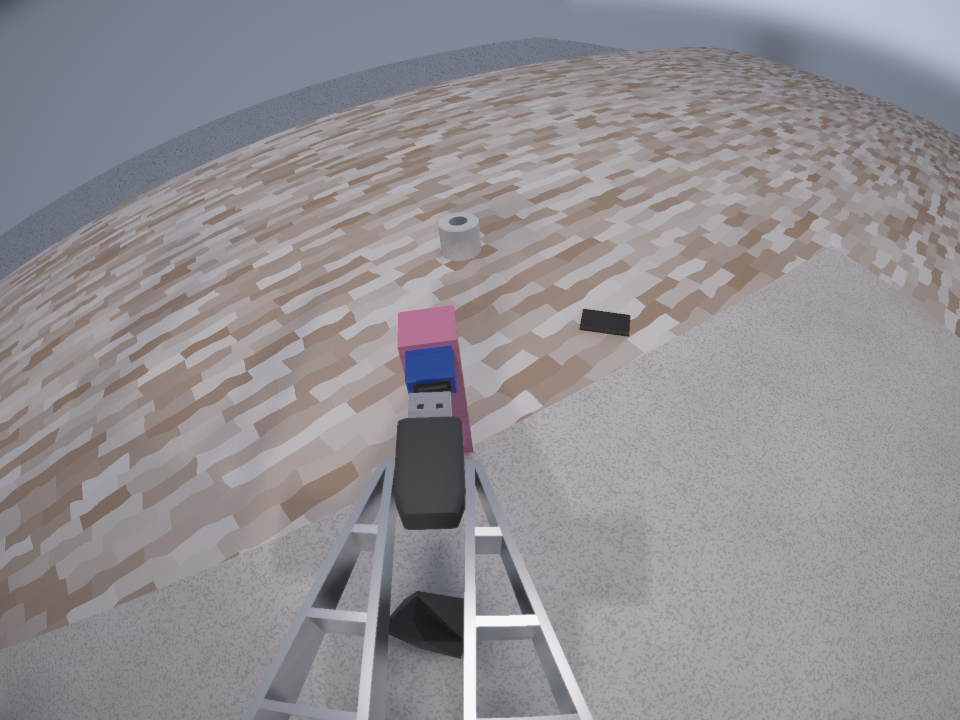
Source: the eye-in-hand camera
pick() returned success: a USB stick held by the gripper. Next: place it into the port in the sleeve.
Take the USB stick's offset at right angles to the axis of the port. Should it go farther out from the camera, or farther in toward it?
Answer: Farther out from the camera, 9.9 mm.
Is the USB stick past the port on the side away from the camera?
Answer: No
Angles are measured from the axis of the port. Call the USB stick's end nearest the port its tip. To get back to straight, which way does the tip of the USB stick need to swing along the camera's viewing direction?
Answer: Toward the camera
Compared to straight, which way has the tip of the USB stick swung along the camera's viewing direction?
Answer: Away from the camera
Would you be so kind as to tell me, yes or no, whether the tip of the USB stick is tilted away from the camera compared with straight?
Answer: Yes
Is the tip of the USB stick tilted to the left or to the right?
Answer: The tip is tilted to the right.
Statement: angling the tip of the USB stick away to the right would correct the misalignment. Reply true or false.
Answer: false
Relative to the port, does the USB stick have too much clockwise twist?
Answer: Yes.
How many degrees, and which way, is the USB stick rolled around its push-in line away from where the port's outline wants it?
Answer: 5° clockwise.
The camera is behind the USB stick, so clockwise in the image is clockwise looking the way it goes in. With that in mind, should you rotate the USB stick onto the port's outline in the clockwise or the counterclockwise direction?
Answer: Rotate it in the counterclockwise direction.
